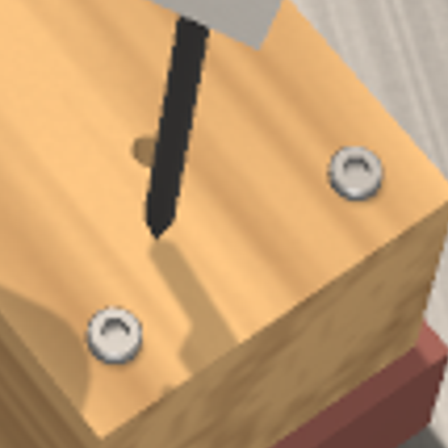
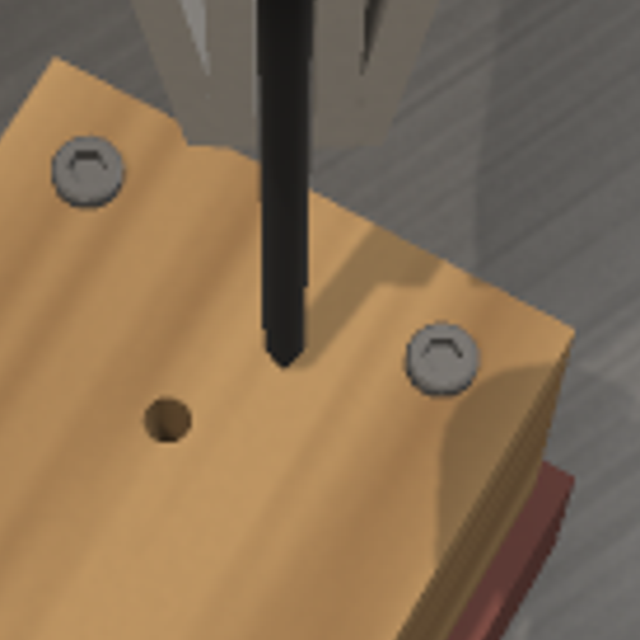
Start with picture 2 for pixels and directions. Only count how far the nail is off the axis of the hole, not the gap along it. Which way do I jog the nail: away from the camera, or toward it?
toward

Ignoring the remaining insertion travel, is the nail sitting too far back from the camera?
Yes.

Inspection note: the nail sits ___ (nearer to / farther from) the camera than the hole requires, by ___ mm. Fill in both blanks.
Farther from, 2.7 mm

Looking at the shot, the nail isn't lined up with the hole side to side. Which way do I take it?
Left
